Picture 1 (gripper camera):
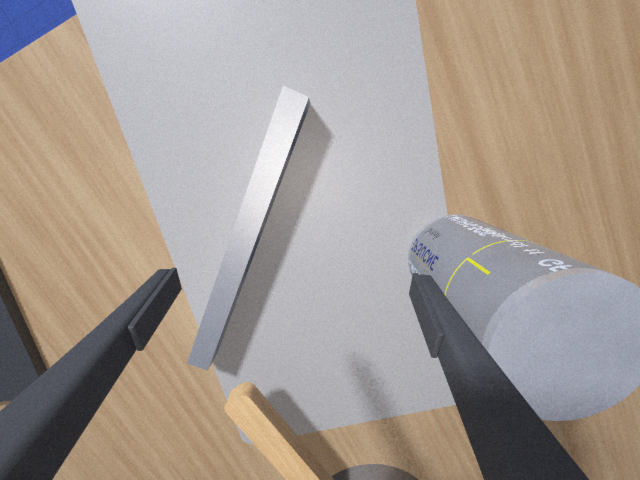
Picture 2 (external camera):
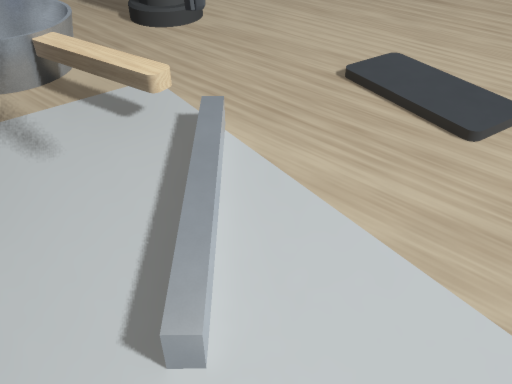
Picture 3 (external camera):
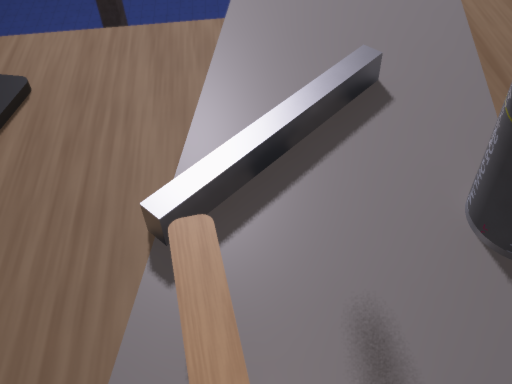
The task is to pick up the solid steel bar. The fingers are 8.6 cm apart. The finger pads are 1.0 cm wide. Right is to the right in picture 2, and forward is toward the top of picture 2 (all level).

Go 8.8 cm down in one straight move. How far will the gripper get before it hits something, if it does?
All the way
